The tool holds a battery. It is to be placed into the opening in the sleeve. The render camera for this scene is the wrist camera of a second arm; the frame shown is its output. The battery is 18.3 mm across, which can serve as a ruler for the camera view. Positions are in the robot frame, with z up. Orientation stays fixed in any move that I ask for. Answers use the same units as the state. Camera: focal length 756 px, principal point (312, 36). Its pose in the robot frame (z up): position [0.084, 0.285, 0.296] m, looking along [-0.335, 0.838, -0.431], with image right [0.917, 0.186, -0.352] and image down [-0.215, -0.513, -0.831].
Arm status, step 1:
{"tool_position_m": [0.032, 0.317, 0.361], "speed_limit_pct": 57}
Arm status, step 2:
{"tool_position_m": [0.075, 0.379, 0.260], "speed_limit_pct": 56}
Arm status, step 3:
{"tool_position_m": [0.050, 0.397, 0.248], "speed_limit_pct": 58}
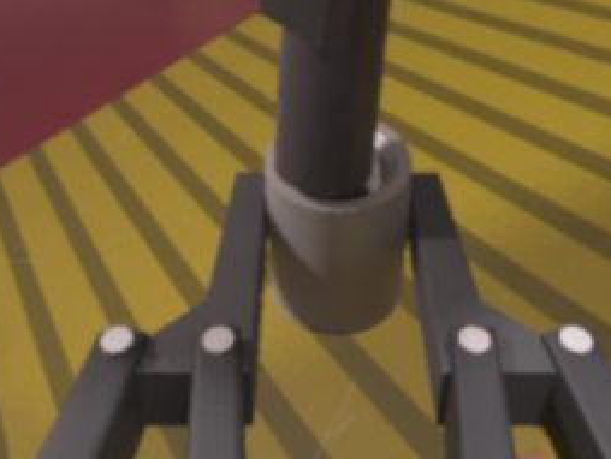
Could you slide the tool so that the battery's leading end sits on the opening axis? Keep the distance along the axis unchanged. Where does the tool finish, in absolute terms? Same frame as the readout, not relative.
[0.052, 0.402, 0.247]
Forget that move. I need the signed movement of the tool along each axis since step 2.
[-0.025, 0.018, -0.012]
